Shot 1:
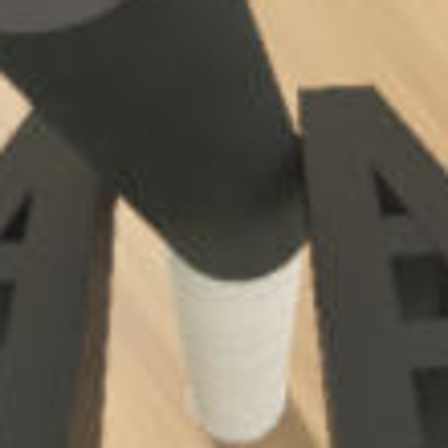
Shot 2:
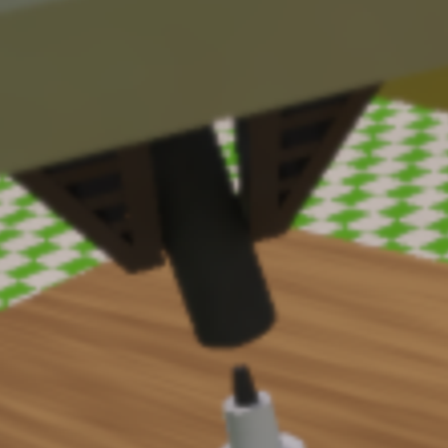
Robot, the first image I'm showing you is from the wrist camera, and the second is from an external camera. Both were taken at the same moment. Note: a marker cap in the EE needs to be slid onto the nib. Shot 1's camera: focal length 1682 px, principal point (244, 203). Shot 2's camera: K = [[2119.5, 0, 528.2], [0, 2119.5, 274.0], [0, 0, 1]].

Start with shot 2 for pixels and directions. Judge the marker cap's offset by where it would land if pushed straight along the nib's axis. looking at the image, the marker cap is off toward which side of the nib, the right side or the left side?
the right side
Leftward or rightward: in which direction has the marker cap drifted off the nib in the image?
Rightward
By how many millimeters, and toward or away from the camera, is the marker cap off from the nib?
7 mm toward the camera.
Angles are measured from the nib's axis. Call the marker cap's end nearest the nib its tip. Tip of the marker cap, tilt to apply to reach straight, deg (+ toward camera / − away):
5°
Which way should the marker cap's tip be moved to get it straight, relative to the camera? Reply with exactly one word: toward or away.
toward
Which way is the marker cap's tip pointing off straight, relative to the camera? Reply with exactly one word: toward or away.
away
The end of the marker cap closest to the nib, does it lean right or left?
It leans right.
